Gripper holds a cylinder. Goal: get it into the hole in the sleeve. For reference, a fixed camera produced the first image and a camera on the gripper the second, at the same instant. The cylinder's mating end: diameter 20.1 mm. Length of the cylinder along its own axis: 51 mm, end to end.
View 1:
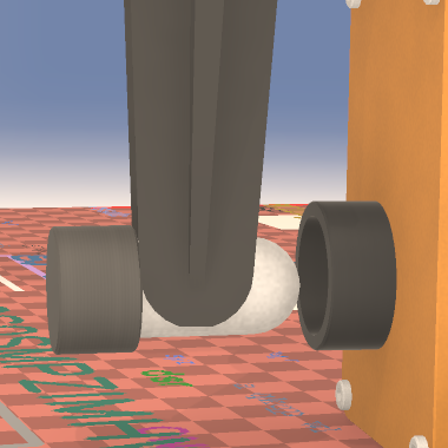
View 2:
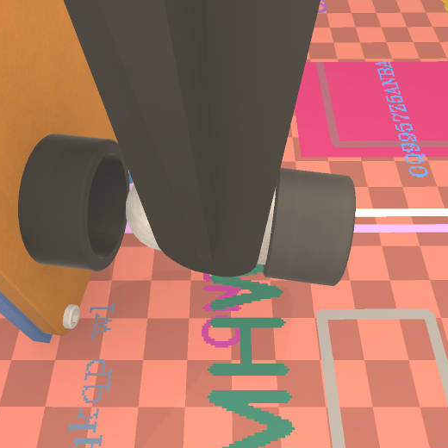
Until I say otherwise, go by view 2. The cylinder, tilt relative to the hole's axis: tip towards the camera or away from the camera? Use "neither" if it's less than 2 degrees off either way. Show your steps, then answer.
If it were straight, the cylinder would be seen about 72° from end-on
It's seen about 73° from end-on
Its rear end leans 73 - 72 = 1° away from the camera, so its tip points towards the camera
Answer: neither
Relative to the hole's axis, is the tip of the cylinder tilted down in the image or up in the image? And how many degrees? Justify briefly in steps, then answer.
Tip at (128, 204)
50 mm back along its center line: (336, 230)
If it were straight, that would be at (337, 228)
The difference has a component of 2.2 px down in the image
At about 4.3 px/mm, that's 2.2 / 4.3 = 0.5 mm
Its rear end leans asin(0.5 / 50) = 1° that way, so its tip points up in the image
Answer: up, 1 degree
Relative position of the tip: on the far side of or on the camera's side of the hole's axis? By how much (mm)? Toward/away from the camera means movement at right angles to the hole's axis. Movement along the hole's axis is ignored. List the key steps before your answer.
View 2: tip at (128, 204), hole at (109, 206)
View 1: tip at (297, 284), hole at (312, 275)
Let g be the gap along the axis, d the offset away from view 2's camera, and s the offset downward in view 2
s ≈ -0.9 mm
In view 2 it looks 4.4 mm out along the axis: 0.94 g + 0.34 d = 4.4
In view 1 it looks 1.8 mm across the axis (down is positive): 0.89 d + 0.45 s = 1.8
Solving: g = 3.8 mm, d = 2.5 mm
Answer: far side, 2.5 mm
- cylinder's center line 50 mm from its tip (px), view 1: (57, 290)
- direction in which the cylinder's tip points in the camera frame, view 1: [0.99, -0.01, 0.16]
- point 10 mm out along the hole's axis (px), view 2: (150, 211)
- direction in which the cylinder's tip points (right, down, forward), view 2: [-0.99, -0.13, 0.07]
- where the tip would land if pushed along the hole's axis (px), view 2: (113, 202)
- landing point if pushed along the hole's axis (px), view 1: (315, 283)
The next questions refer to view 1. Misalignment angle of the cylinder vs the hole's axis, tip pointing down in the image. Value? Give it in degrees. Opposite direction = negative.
-1
